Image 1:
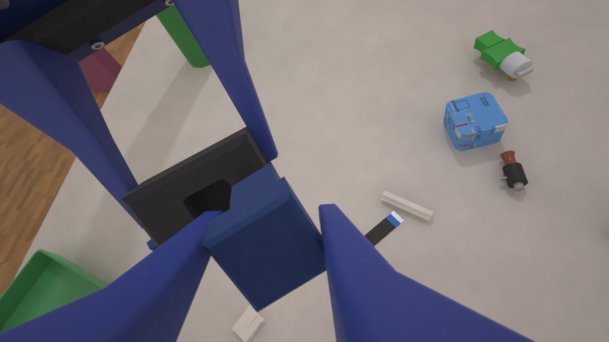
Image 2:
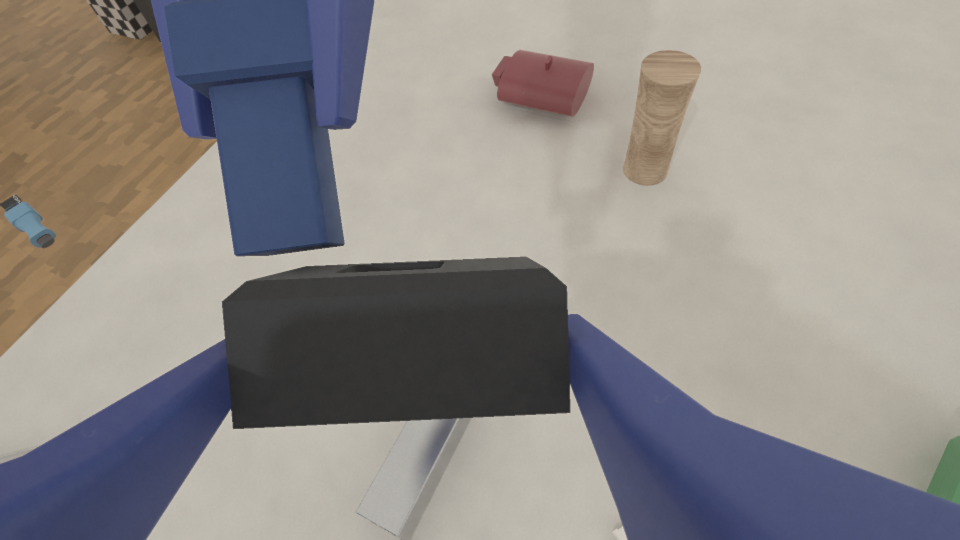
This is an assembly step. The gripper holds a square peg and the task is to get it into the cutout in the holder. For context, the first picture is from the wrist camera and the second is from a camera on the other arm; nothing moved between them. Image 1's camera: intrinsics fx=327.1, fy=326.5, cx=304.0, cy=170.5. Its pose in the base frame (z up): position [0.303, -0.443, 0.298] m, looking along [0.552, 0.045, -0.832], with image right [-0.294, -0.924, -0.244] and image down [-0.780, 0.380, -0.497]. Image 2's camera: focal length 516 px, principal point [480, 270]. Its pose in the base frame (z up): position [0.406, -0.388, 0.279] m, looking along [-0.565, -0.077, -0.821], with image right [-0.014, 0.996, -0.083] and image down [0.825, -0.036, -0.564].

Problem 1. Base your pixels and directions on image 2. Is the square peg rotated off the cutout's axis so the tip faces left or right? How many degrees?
Right, 4 degrees

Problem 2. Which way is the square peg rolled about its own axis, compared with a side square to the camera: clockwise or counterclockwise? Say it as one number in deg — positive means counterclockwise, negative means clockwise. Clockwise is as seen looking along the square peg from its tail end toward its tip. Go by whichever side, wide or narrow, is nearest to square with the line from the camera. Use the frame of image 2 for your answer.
-16

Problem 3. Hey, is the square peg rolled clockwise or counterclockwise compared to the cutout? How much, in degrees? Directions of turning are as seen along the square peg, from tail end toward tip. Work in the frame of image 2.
Counterclockwise, 2 degrees

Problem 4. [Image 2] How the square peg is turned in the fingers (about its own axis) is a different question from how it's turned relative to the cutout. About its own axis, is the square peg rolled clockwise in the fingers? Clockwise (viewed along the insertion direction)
No

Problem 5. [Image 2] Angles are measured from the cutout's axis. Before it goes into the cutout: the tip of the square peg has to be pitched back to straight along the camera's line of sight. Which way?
Away from the lens

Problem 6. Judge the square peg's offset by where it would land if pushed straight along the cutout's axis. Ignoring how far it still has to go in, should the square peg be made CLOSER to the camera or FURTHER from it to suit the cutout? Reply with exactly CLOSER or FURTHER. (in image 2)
CLOSER

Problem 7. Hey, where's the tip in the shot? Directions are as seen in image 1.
[262, 193]

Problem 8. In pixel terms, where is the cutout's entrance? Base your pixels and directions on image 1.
[216, 209]

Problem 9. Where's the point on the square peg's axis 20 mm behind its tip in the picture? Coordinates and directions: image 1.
[267, 221]

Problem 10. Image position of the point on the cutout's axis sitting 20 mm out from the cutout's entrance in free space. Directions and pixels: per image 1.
[201, 239]

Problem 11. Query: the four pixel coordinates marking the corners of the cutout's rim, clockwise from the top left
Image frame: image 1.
[180, 200], [224, 177], [250, 217], [208, 239]

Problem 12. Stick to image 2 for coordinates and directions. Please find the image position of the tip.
[294, 250]

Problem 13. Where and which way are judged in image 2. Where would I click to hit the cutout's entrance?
[393, 266]

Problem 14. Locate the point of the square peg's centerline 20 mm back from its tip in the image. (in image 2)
[275, 127]

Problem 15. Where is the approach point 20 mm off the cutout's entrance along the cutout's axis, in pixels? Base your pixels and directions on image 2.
[386, 140]

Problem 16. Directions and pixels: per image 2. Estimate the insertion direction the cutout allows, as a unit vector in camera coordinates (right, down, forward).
[0.04, 1.00, 0.09]

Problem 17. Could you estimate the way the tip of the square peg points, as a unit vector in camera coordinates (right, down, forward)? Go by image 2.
[0.13, 0.99, 0.04]

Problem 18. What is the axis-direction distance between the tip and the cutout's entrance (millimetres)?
3.2 mm

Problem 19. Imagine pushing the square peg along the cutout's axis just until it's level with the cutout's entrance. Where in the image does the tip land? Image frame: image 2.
[295, 270]

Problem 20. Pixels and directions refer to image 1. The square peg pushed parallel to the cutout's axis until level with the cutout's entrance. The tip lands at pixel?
[263, 189]
